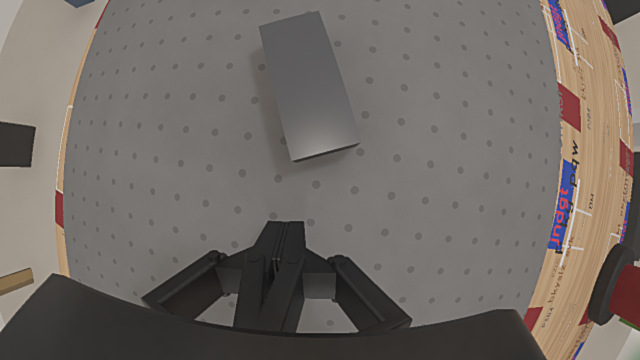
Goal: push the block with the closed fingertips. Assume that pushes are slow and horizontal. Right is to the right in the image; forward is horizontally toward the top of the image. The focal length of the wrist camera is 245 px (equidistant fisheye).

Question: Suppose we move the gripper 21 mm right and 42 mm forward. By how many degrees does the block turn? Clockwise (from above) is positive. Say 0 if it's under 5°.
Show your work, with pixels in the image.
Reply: The push goes from (286, 233) to (334, 138).
In the image, it goes mostly up.
The center of mass is at (307, 83).
The push's line passes right of the center of mass.
Pushing up, right of the center of mass, turns it counterclockwise.
Answer: -10

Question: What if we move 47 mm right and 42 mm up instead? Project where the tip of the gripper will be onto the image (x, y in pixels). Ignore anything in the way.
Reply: (425, 265)
